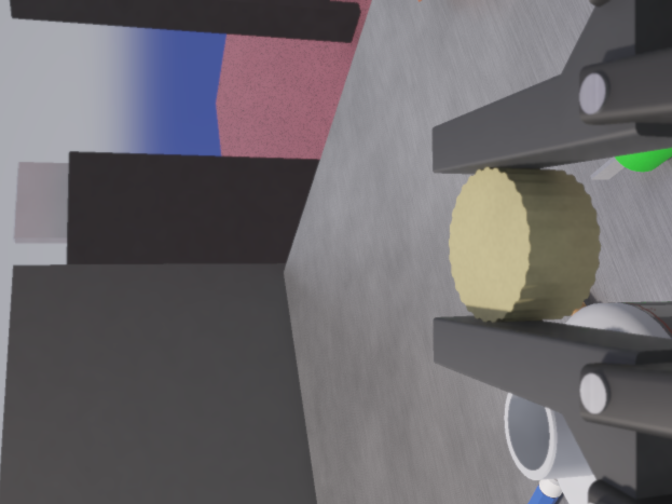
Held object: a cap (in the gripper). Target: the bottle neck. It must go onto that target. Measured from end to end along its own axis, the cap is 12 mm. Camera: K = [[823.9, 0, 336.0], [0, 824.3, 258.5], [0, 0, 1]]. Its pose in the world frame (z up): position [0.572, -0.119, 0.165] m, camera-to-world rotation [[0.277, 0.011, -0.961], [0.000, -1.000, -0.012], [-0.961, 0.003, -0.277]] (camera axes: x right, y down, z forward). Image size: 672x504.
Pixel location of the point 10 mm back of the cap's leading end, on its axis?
(498, 245)
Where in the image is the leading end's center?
(552, 244)
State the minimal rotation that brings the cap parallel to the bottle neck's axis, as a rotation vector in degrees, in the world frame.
[0, -5, 0]
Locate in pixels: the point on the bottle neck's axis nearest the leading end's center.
(522, 427)
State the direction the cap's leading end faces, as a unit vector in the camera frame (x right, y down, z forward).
[0.94, -0.01, 0.35]
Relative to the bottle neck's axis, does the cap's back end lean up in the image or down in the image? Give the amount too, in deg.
1° down
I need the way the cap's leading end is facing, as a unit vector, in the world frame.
[-0.08, 0.01, -1.00]
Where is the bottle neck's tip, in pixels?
(527, 427)
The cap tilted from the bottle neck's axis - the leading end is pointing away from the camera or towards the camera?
Away
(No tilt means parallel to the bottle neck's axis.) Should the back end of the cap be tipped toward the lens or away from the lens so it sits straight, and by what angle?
Away from the lens, 4°
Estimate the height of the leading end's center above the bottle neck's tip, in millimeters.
1.1
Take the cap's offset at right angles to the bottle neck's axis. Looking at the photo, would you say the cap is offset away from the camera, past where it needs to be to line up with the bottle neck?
No
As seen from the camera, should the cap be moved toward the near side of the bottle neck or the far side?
far
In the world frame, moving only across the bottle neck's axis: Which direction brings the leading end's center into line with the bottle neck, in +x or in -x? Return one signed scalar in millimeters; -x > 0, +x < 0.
9.8
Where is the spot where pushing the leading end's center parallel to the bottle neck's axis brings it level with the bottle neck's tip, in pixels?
(558, 244)
